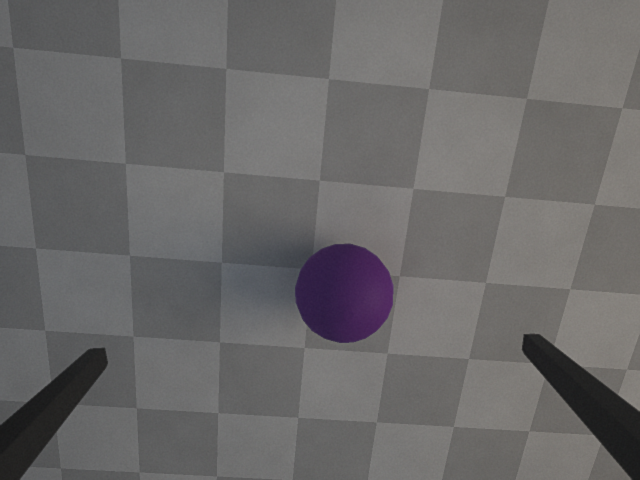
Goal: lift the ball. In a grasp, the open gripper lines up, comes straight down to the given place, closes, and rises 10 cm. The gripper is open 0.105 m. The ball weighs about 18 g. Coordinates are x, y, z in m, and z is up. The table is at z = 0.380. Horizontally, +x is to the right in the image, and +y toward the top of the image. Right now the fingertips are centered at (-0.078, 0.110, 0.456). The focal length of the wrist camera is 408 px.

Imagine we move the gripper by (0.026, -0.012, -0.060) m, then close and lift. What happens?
It's held firmly, and lifts cleanly.

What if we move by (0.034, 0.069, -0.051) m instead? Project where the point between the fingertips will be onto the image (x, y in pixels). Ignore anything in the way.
(416, 75)

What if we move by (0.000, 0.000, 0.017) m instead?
(317, 391)

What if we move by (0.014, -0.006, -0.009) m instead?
(367, 350)

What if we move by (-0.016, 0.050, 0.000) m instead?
(239, 147)
